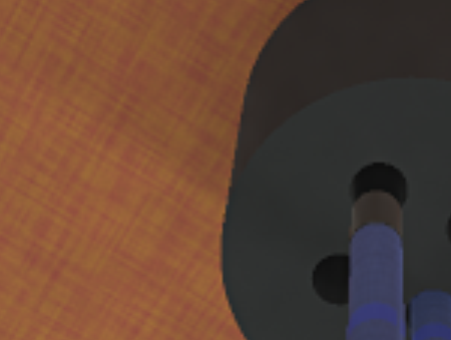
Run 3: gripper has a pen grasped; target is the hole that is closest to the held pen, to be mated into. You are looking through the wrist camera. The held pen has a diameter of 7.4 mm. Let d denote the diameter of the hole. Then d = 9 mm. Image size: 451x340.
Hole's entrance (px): [379, 190]
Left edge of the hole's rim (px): [350, 190]
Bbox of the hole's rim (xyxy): [350, 162, 407, 217]
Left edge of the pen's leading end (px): [358, 211]
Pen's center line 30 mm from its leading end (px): [376, 309]
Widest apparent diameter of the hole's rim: 58 px
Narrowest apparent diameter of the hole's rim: 55 px
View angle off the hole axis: 24°
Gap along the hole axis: 12 mm
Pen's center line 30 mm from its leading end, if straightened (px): [376, 309]
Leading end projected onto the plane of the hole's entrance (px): [376, 178]
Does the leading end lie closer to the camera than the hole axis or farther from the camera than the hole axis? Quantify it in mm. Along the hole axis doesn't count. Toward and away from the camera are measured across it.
Closer, 2 mm
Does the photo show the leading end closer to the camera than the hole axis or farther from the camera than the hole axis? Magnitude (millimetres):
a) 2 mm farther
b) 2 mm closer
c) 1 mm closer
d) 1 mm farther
b
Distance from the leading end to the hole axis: 2 mm
